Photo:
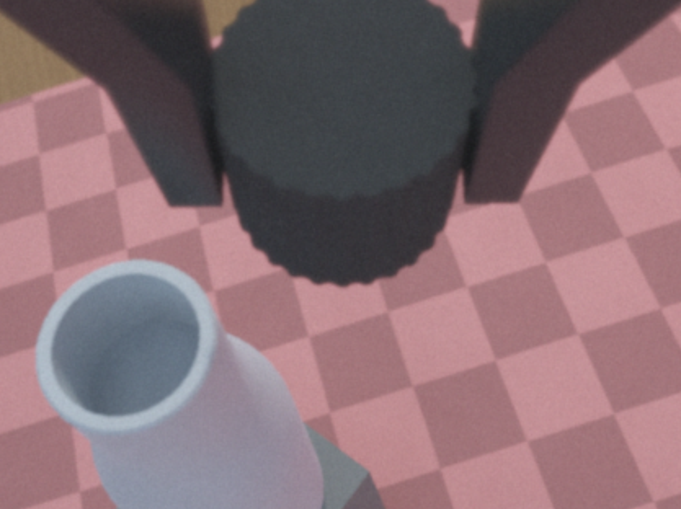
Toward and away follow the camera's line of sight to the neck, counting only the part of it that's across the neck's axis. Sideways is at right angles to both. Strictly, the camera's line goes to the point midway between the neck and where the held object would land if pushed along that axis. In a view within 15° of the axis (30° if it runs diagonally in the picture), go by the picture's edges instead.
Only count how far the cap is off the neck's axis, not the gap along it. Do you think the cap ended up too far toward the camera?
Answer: No

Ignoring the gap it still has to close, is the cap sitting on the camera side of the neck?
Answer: No

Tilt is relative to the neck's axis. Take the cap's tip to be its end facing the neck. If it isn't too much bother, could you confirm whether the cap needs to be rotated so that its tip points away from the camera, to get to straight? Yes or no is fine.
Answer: No

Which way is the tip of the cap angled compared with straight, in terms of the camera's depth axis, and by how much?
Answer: Away from the camera, 5°

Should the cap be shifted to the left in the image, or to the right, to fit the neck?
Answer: It should be shifted to the left.

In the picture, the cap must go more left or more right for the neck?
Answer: More left

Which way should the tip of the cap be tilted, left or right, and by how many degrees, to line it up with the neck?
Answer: Right, 3 degrees

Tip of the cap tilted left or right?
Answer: Left

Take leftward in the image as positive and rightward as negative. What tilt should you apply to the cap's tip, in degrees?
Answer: -3°
